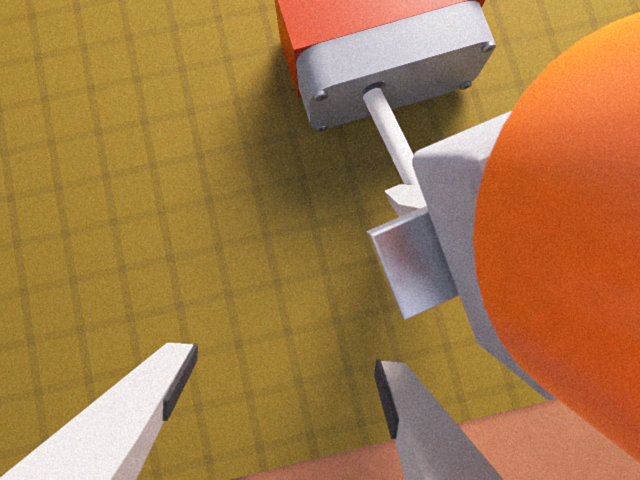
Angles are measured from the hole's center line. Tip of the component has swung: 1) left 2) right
1
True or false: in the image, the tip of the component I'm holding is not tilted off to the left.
False
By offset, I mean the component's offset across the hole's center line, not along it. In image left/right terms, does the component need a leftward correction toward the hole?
No
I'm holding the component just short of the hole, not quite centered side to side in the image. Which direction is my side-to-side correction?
Rightward.
